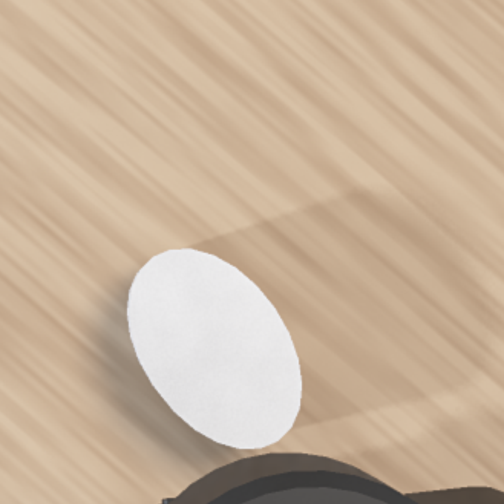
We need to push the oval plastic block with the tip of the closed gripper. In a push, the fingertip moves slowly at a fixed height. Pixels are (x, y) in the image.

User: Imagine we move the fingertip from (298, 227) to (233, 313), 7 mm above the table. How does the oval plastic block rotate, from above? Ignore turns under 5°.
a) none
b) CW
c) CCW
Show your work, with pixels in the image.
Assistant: In the image, it goes mostly down.
The center of mass is at (211, 347).
The push's line passes through the center of mass.
Pushing down, through the center of mass, slides it with almost no turn.
Answer: a
